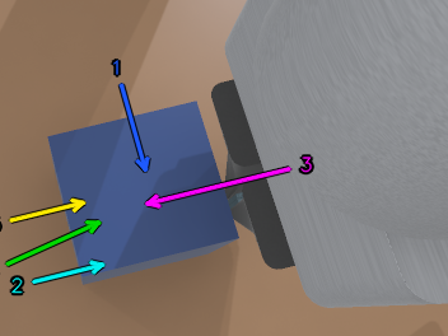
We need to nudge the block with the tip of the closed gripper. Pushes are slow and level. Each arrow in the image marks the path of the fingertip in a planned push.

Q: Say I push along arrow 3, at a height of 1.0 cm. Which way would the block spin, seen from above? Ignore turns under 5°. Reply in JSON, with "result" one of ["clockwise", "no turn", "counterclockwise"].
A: {"result": "no turn"}
